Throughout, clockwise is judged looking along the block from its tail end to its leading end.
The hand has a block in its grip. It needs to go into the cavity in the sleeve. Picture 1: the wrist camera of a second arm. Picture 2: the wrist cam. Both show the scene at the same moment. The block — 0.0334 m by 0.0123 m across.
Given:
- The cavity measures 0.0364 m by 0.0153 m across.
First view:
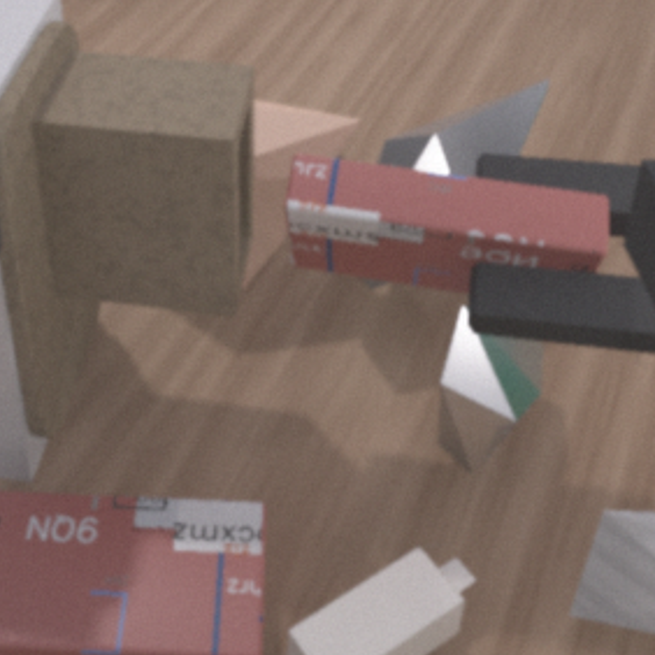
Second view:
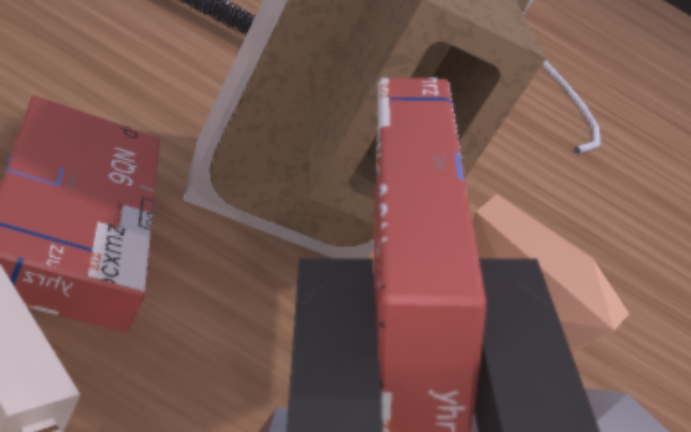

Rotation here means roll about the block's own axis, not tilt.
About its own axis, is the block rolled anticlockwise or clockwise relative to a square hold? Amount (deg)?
0°
